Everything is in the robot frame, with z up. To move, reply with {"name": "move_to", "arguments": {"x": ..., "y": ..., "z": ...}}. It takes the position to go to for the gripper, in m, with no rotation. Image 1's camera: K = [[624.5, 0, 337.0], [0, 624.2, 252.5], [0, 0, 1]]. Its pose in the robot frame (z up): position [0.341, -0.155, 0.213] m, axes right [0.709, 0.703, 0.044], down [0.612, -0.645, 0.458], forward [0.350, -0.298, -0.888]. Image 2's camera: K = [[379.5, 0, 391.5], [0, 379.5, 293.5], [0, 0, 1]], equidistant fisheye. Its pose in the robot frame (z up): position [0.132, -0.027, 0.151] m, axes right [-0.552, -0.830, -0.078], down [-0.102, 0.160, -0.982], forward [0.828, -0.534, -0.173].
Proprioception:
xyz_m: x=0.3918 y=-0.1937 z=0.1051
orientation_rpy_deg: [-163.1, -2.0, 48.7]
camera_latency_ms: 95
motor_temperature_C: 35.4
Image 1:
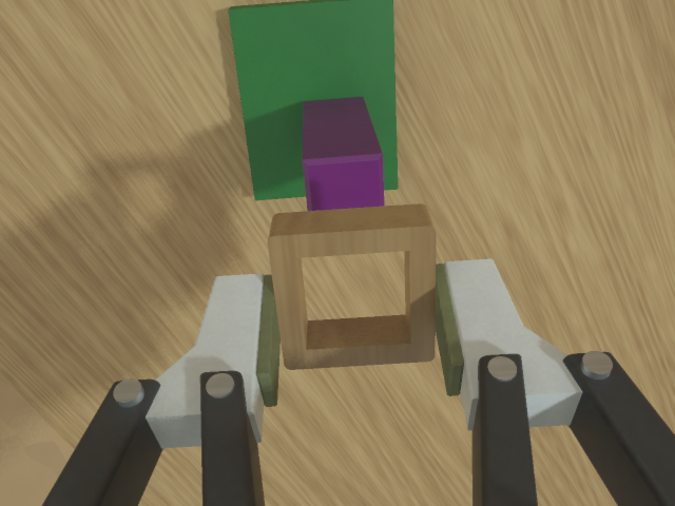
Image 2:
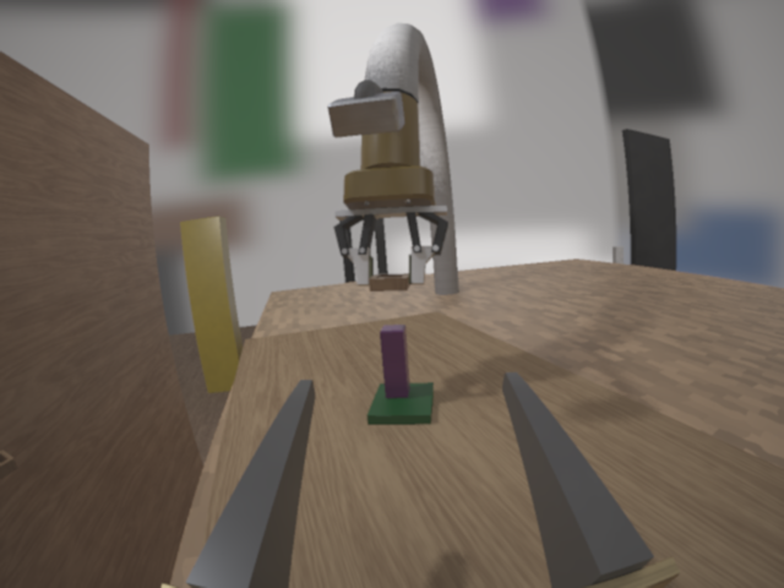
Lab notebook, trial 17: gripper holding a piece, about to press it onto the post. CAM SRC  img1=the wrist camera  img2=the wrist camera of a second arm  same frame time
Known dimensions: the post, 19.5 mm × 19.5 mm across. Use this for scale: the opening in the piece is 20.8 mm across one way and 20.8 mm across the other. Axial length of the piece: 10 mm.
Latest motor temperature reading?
35.4 C
